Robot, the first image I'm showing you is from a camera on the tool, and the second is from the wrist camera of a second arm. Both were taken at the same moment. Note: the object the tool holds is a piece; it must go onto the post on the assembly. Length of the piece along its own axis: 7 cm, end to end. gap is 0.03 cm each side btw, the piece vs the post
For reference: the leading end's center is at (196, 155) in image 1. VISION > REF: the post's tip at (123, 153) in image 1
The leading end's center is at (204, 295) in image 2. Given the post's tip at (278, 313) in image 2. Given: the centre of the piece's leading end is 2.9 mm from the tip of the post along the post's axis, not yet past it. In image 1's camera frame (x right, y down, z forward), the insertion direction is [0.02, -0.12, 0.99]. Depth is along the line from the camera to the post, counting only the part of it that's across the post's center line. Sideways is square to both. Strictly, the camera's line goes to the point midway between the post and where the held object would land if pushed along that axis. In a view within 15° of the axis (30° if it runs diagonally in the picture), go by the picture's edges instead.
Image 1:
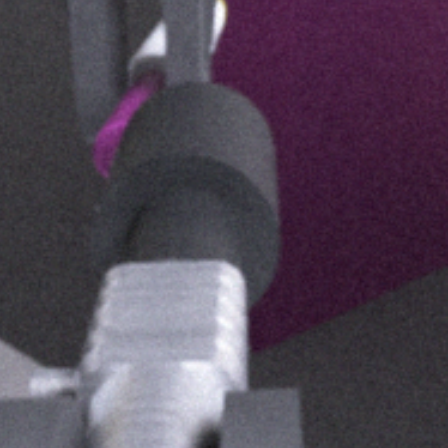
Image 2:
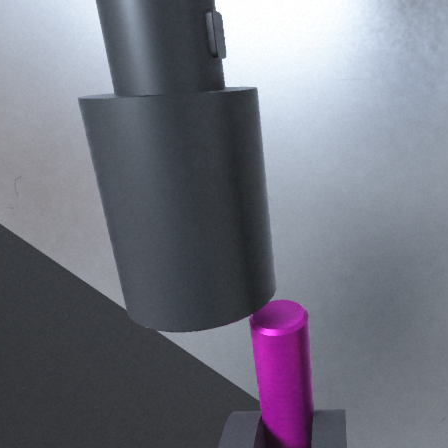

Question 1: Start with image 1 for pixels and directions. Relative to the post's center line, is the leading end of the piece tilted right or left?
Left
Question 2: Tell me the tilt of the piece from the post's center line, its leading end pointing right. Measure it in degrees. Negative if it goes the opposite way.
-3
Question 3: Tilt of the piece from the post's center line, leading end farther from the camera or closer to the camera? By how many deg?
Closer, 5 degrees
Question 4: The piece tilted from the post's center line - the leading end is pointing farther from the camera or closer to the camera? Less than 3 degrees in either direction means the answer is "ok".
Closer
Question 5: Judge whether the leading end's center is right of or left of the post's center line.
Right
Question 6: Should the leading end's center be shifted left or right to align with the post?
Left
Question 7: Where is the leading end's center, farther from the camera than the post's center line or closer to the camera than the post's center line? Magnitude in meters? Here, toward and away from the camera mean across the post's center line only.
Closer, 0.0034 m
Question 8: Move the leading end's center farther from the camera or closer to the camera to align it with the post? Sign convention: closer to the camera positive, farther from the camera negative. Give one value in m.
-0.0034
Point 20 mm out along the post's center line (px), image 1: (92, 213)
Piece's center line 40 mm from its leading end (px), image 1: (167, 374)
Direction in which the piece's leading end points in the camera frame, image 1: [0.00, -0.22, 0.98]
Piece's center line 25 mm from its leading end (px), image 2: (163, 38)
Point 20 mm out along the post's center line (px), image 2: (260, 131)
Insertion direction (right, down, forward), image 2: [0.03, 0.89, 0.46]
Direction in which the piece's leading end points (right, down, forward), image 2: [0.04, 0.93, 0.36]
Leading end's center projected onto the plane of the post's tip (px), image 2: (208, 317)
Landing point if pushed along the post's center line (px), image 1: (198, 148)
